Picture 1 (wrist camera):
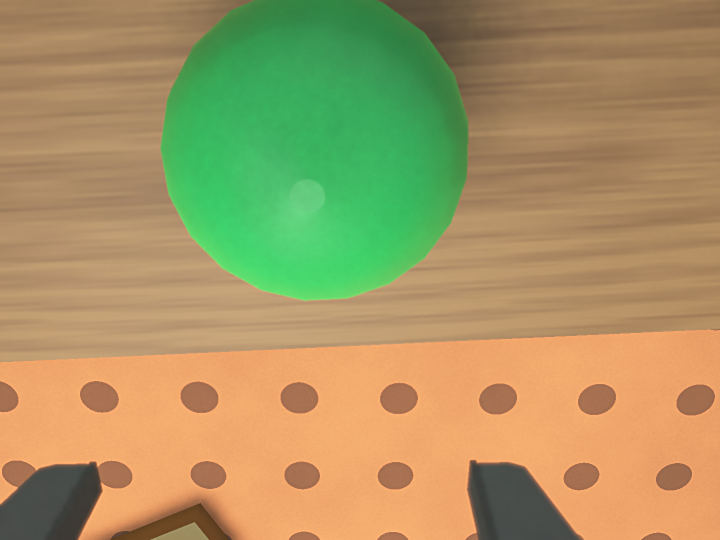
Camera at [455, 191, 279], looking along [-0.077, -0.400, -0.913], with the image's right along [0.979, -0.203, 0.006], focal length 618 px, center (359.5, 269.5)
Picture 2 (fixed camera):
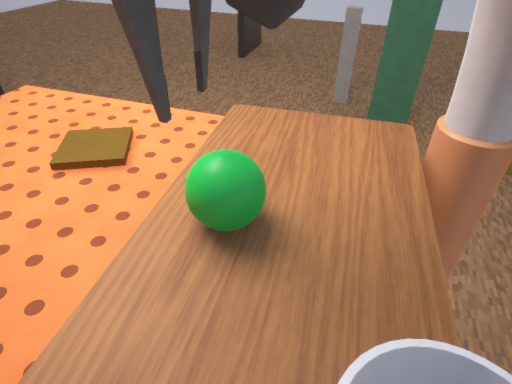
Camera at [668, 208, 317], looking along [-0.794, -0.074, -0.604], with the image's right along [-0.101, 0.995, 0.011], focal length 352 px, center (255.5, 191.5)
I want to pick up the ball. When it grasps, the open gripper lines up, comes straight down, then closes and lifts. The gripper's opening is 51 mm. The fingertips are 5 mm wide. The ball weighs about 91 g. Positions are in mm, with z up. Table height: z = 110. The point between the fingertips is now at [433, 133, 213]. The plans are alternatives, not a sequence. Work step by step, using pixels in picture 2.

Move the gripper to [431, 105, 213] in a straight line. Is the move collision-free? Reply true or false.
Path of the gripper's tip: [185, 104] to [148, 101]
Height above the table: 103 mm to 103 mm
Nothing is in the way.
Answer: true

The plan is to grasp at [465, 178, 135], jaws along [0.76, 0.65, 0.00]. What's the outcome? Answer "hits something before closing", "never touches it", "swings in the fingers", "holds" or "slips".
Open fingertips: [225, 201] and [261, 237]
Their height above the table: 25 mm
Way in: a finger hits the ball at [225, 157].
Answer: hits something before closing

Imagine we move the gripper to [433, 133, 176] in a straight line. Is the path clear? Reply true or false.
Path of the gripper's tip: [185, 104] to [190, 148]
Height above the table: 103 mm to 66 mm
Nothing is in the way.
Answer: true

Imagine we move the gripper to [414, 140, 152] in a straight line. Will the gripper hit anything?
Path of the gripper's tip: [185, 104] to [206, 161]
Height above the table: 103 mm to 42 mm
After 52 mm, a finger hits the ball at [192, 168].
Answer: Yes
